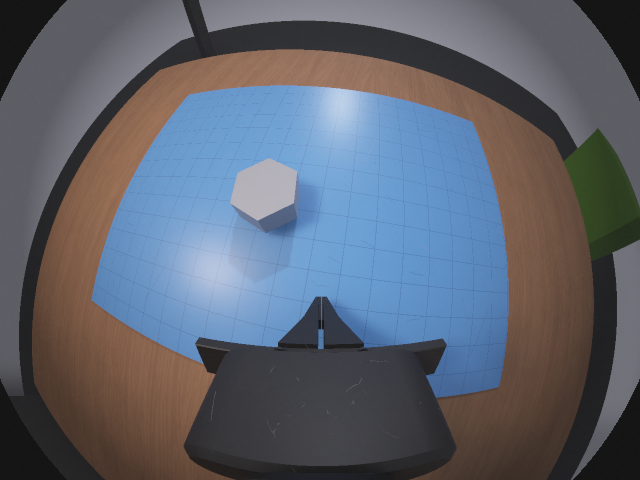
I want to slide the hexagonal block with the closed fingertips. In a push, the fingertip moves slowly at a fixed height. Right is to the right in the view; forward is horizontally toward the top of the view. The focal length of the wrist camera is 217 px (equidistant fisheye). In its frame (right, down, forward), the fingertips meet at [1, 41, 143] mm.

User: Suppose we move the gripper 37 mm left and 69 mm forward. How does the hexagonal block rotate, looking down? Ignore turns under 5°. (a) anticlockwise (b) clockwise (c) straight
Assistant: c

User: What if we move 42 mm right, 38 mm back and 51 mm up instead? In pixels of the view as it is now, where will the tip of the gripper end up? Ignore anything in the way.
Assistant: [413, 370]

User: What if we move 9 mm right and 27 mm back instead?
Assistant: [334, 339]

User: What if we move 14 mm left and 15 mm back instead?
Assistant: [299, 323]

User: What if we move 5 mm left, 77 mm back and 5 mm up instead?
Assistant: [312, 410]

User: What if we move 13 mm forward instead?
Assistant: [321, 282]
